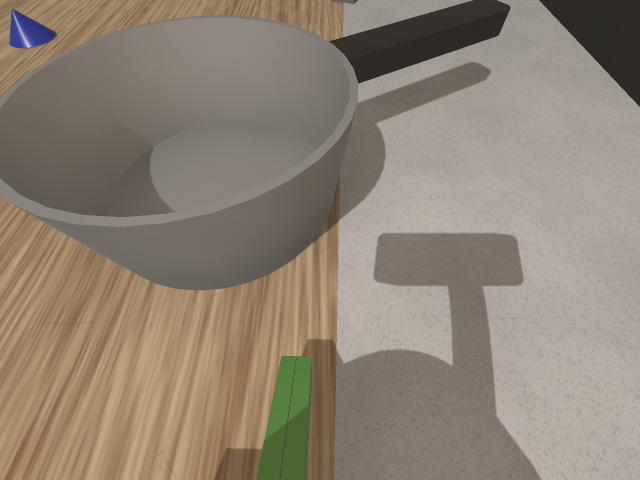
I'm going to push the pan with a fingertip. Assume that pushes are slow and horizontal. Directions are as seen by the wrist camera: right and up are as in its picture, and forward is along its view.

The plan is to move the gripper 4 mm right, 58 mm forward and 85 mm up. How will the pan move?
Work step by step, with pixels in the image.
The push goes from [297, 368] to [311, 172].
In the image, it goes mostly up.
The center of mass is at [224, 153]. Projected to the push's height, it's at [229, 167].
The push's line passes right of the center of mass.
Pushing up, right of the center of mass, turns it counterclockwise.
Answer: It slides, and turns counterclockwise by about 25° (seen from above).
